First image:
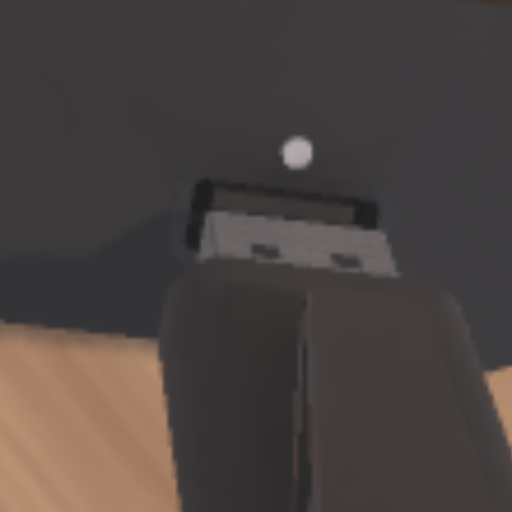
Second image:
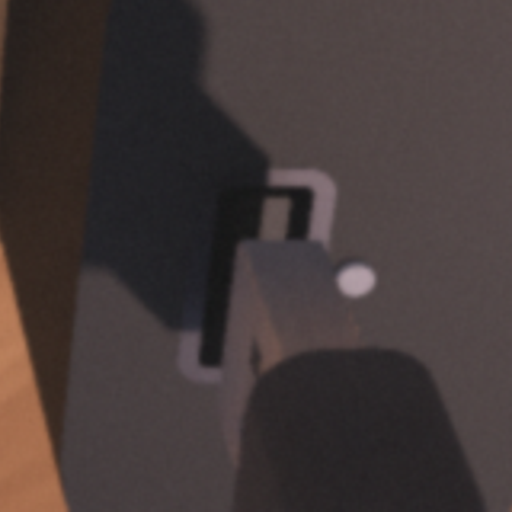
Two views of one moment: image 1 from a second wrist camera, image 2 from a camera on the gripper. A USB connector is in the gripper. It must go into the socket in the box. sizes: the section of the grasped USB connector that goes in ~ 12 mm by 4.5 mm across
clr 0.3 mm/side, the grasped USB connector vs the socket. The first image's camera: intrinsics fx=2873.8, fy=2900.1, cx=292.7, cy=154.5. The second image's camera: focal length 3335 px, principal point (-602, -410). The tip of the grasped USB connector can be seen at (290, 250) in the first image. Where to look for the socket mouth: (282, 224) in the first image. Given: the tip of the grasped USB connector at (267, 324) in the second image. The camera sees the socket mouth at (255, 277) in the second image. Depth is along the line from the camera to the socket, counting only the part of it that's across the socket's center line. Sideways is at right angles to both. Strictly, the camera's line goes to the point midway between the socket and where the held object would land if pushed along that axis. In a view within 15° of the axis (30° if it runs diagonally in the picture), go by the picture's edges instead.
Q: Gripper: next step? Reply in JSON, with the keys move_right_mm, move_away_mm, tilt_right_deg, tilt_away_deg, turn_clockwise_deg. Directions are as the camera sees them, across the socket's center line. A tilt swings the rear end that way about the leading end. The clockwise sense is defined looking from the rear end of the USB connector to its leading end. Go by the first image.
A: {"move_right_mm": -0.1, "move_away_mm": -0.2, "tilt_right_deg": 0, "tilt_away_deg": 1, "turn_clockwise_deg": 0}
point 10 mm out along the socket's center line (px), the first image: (298, 291)
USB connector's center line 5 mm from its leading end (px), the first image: (298, 283)
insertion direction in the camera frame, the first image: [-0.11, -0.40, 0.91]
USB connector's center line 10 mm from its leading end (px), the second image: (314, 456)
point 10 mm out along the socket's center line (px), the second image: (298, 404)
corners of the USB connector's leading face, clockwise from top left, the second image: (237, 237), (322, 236), (297, 409), (214, 410)
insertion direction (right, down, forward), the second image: [0.00, -0.48, 0.88]
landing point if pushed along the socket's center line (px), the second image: (252, 280)
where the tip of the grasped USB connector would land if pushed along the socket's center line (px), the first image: (284, 227)
